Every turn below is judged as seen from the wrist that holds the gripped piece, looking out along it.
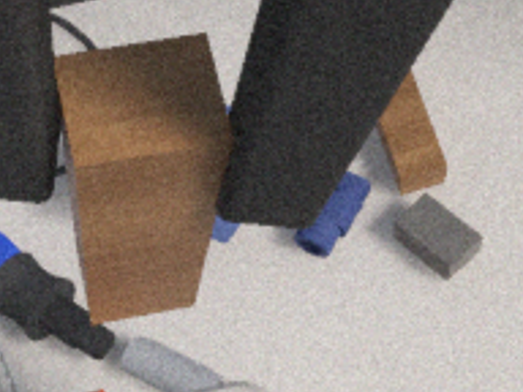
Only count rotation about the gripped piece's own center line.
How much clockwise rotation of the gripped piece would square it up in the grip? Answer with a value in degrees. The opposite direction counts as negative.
16

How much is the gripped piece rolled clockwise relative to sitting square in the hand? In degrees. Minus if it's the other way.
-16
